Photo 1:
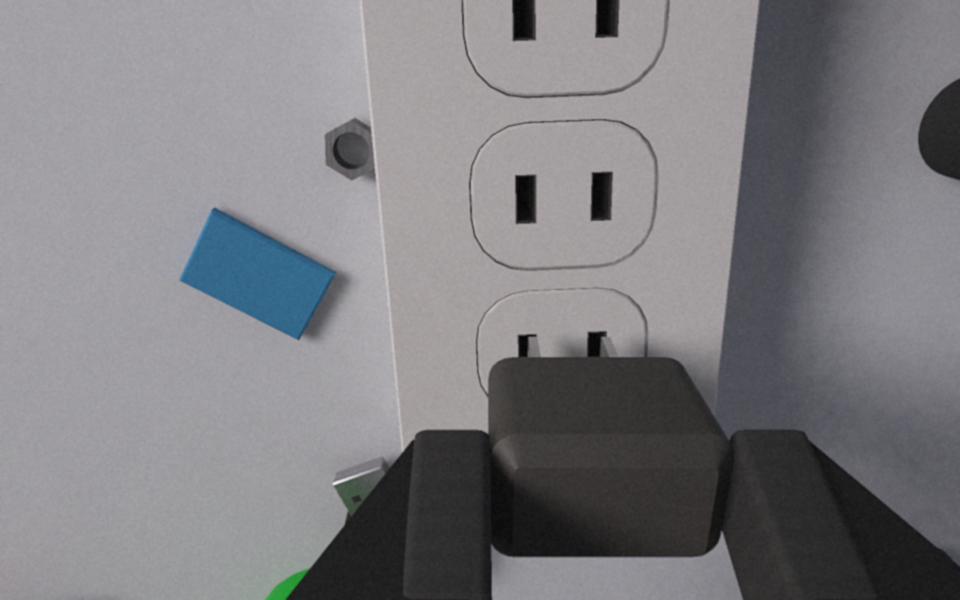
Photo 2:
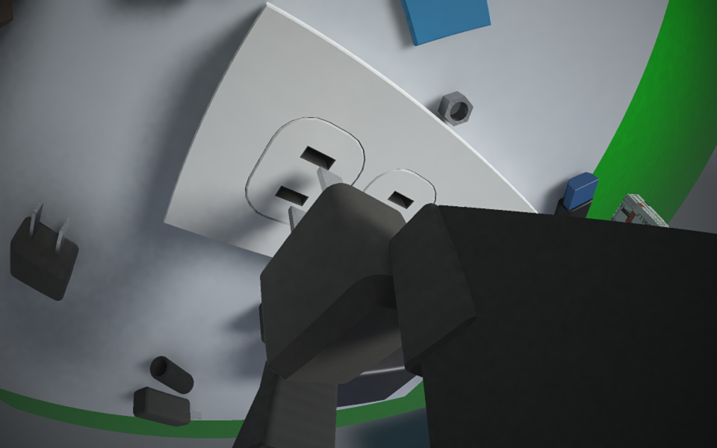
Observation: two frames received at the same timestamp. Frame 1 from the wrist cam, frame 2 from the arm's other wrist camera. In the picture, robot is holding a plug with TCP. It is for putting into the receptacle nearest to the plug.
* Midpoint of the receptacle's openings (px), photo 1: [562, 353]
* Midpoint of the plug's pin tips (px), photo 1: [568, 352]
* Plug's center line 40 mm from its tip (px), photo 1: [609, 502]
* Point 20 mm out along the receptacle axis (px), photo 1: [579, 410]
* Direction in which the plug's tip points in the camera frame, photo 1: [0.00, -0.38, 0.93]
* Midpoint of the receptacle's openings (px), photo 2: [304, 178]
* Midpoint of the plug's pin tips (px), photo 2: [313, 193]
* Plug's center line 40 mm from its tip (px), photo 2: [354, 342]
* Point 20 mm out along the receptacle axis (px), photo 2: [316, 232]
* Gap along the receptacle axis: 4 mm
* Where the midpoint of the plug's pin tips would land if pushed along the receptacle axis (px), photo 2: [311, 182]
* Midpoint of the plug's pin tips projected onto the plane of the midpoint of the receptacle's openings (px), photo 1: [564, 341]

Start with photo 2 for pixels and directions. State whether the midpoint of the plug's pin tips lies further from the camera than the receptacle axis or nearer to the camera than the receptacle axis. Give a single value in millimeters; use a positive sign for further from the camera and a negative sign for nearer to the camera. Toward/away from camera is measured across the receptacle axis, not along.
2

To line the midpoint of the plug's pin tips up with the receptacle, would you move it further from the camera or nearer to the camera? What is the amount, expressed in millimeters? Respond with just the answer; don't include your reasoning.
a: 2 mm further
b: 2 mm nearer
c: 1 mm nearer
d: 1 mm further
b

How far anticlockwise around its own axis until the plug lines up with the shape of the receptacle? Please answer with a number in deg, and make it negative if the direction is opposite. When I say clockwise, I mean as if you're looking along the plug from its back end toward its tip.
2

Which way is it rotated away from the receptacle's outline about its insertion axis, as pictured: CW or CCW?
CW

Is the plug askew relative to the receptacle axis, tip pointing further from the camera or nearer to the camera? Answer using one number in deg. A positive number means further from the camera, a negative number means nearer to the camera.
1

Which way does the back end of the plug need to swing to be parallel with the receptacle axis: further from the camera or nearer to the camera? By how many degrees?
Further, 1 degree

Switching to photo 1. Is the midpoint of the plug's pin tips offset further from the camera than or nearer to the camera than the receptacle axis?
Nearer

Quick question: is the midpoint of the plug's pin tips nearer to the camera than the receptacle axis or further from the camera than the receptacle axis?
Nearer
